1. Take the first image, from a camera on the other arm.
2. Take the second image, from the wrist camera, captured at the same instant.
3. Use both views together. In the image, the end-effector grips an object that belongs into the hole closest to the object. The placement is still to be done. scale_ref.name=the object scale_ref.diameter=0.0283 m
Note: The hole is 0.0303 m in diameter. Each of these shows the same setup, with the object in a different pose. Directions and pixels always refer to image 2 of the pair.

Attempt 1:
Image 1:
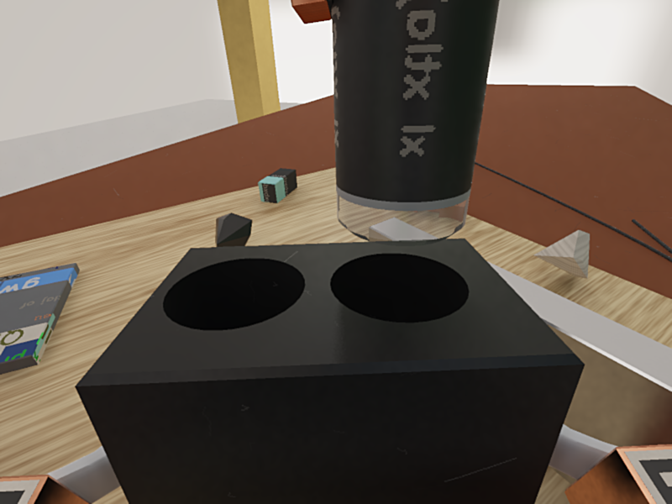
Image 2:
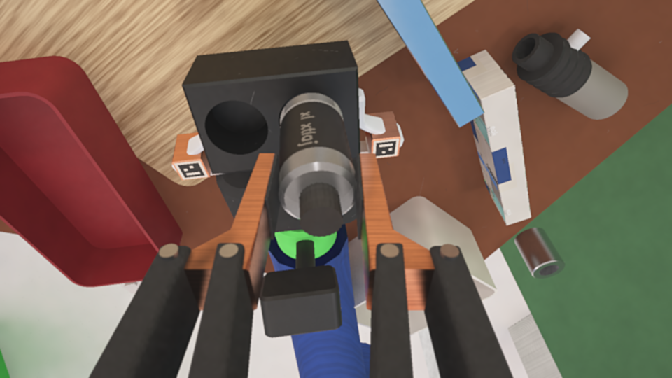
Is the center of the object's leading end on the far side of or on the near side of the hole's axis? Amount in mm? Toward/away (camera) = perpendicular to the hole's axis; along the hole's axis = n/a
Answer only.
Near side, 7.0 mm
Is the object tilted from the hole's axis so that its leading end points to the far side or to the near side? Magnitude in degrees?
Near side, 2 degrees
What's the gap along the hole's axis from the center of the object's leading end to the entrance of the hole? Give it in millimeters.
11.4 mm

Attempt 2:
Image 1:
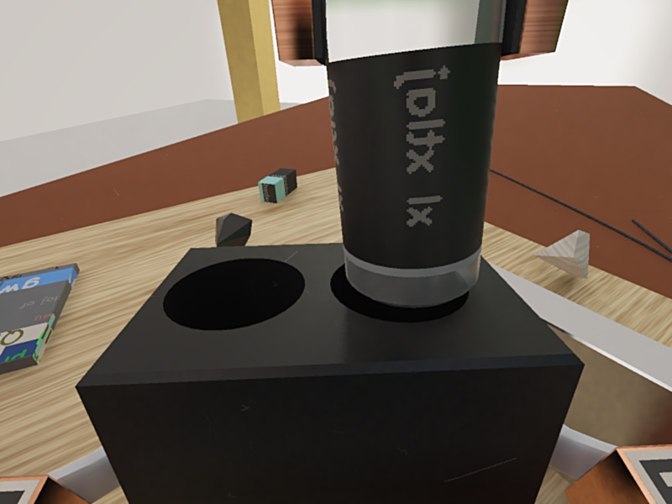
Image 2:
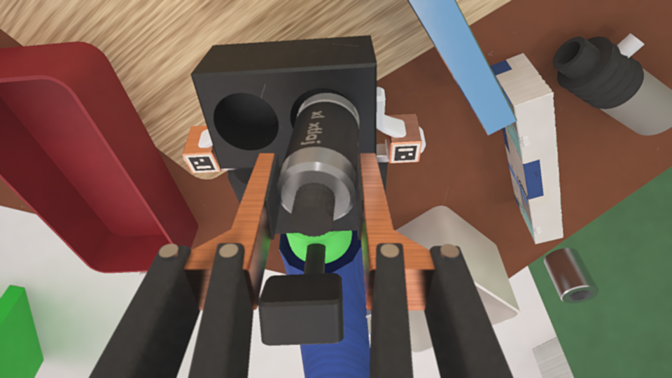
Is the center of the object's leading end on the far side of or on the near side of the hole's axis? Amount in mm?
Near side, 0.6 mm
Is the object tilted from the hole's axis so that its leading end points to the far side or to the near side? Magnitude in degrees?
Near side, 2 degrees
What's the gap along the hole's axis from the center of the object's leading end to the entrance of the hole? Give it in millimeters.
1.4 mm

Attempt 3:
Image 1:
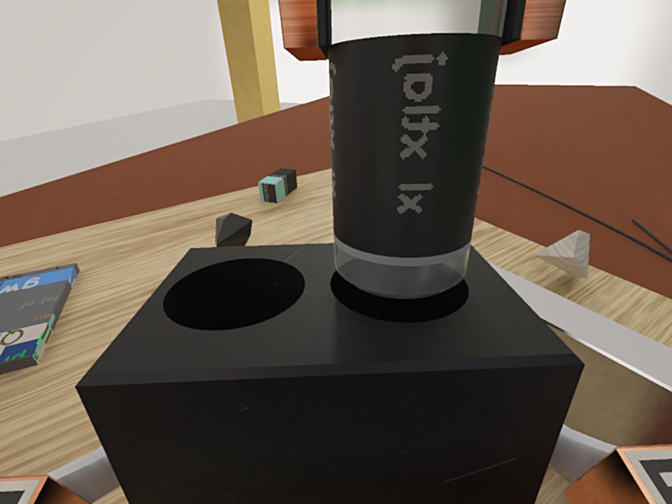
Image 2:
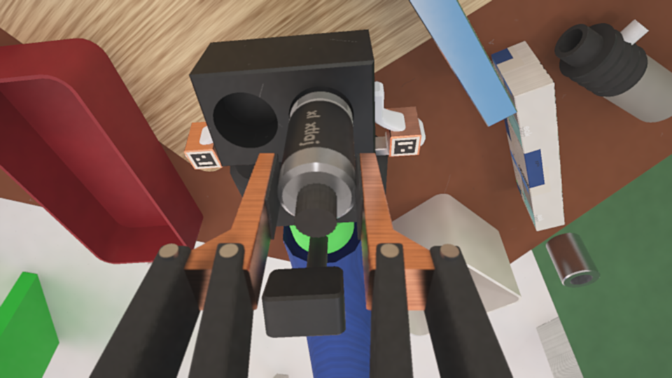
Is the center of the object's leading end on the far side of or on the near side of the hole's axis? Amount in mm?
Near side, 0.9 mm
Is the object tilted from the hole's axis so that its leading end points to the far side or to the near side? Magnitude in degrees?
0 degrees
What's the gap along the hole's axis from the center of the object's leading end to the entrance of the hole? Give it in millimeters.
2.8 mm

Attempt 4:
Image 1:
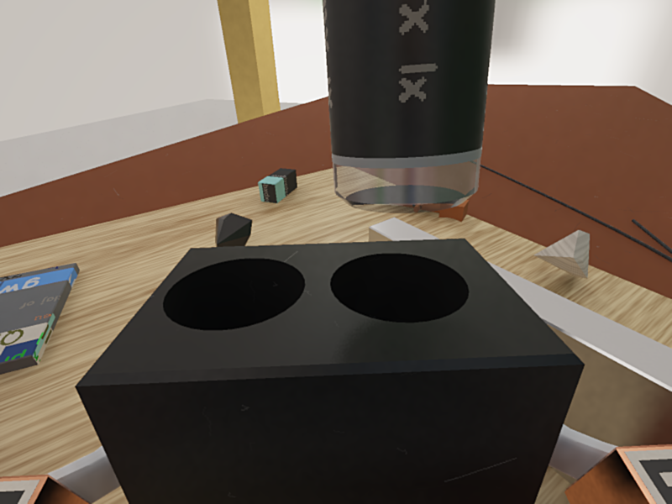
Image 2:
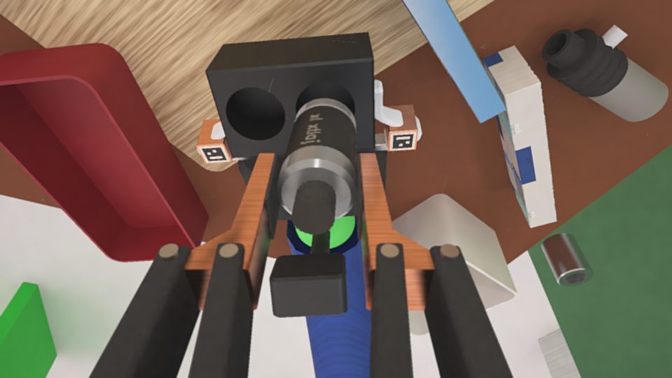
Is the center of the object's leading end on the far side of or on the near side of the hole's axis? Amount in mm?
Near side, 2.1 mm
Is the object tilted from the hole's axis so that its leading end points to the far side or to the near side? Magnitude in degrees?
Far side, 3 degrees
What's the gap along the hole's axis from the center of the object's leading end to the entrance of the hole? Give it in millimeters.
19.0 mm

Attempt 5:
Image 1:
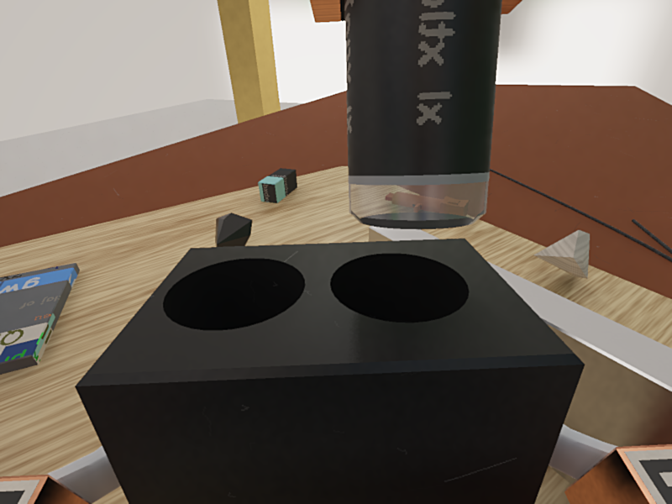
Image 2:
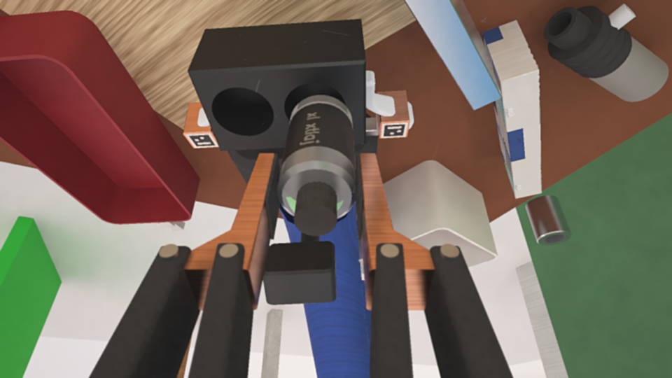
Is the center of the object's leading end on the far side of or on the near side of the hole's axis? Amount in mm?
Near side, 3.5 mm
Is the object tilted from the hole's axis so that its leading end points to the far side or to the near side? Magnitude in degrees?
Far side, 11 degrees
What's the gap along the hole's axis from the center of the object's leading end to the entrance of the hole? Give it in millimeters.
13.5 mm
